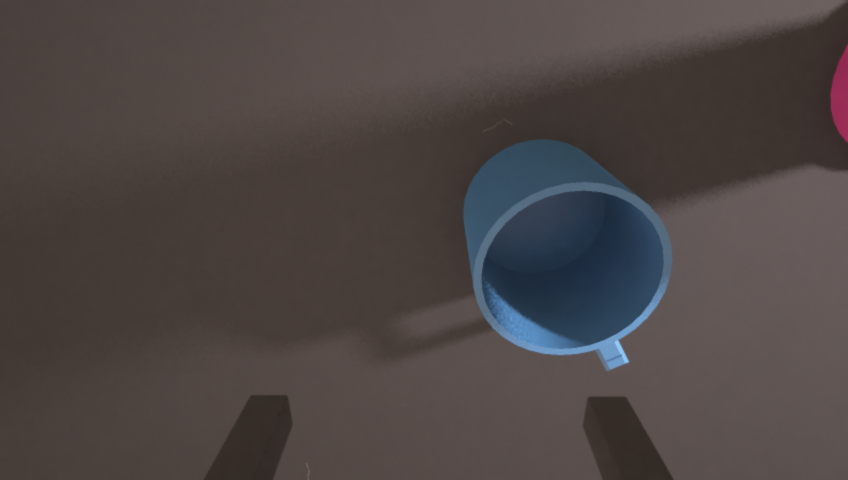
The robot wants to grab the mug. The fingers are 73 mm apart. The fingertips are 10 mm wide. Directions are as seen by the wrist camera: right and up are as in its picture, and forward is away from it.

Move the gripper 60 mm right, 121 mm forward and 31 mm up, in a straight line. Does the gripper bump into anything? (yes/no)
yes

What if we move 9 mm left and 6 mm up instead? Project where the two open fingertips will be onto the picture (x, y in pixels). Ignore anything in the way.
(253, 386) and (547, 387)
